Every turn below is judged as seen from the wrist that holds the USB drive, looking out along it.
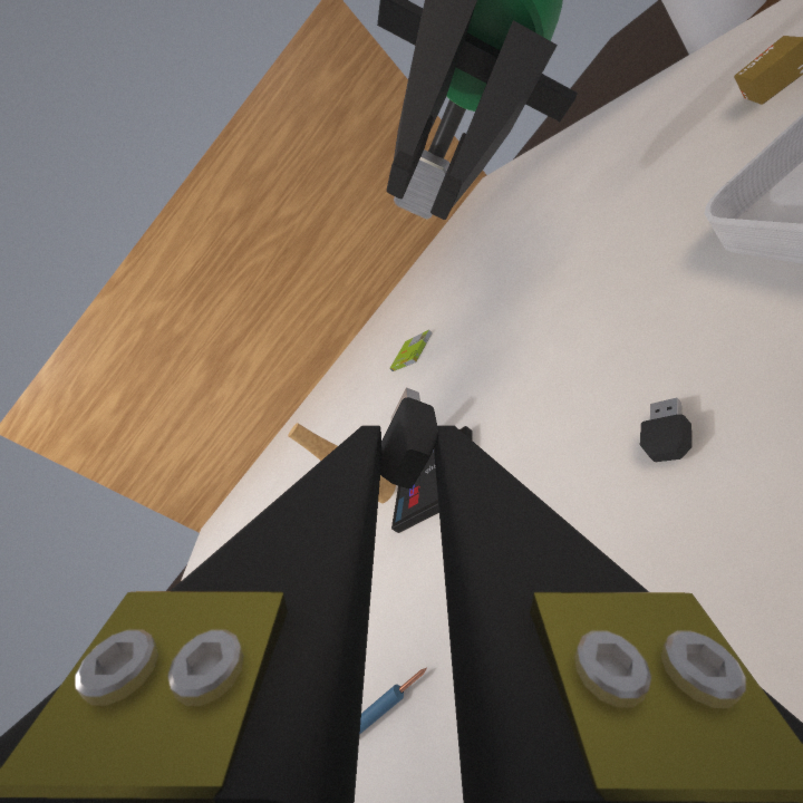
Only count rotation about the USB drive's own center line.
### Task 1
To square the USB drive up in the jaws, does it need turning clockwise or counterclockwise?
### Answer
counterclockwise

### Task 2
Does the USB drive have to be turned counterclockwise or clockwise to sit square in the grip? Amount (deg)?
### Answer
counterclockwise, 24°
